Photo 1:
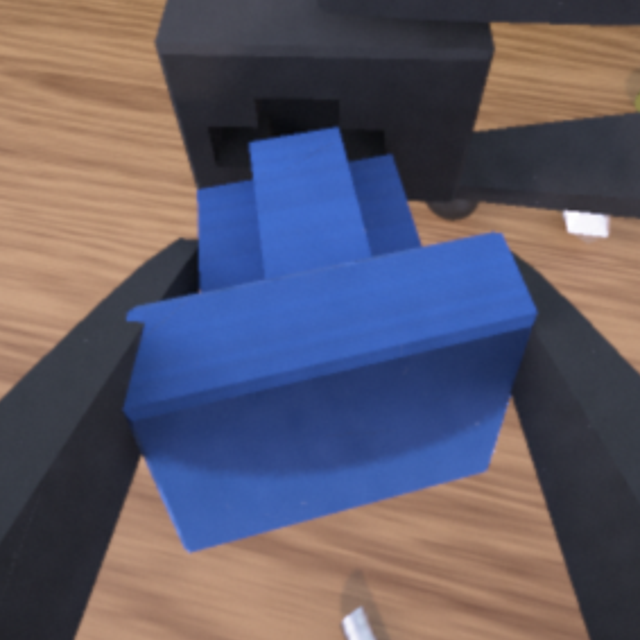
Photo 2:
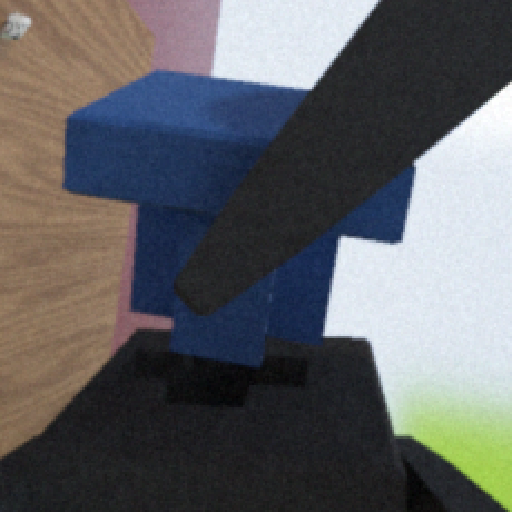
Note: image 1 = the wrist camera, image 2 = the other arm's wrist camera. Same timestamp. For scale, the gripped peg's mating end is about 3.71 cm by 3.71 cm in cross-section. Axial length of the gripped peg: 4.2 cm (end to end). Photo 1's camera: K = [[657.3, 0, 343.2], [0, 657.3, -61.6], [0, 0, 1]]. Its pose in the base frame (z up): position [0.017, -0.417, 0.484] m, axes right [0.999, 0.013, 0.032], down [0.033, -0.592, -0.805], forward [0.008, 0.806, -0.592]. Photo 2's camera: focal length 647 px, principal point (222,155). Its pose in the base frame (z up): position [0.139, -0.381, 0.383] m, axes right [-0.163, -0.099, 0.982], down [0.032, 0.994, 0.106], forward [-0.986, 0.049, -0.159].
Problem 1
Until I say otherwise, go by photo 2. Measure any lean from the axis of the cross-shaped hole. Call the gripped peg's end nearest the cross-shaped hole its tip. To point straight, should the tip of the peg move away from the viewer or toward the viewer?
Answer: toward

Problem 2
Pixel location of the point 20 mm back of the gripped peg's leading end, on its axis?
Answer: (241,215)

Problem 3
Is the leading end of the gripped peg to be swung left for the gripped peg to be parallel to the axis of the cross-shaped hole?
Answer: No

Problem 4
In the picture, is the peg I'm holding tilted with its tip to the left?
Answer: Yes

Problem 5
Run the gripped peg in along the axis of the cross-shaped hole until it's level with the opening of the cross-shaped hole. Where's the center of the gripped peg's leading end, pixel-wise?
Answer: (230,369)

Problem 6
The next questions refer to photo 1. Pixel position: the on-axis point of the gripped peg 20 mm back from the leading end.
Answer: (316,299)

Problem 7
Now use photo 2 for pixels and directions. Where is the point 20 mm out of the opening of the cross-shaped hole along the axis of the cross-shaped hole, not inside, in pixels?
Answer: (213,269)

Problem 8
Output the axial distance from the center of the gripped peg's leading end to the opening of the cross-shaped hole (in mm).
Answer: 12

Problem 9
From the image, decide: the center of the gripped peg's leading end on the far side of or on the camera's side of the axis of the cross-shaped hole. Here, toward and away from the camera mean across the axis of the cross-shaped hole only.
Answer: Camera's side

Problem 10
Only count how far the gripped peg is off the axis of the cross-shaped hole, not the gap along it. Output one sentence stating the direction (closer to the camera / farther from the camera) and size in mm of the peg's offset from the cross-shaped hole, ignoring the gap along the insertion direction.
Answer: The peg is 1 mm closer to the camera.

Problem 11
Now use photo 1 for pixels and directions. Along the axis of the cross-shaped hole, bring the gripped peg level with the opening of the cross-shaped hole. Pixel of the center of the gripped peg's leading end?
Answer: (302,140)

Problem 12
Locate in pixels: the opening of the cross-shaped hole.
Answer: (299,149)

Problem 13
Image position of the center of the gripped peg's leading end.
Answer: (298,197)

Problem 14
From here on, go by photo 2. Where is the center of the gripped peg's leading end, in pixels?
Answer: (230,308)

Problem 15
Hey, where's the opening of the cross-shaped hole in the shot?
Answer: (214,367)
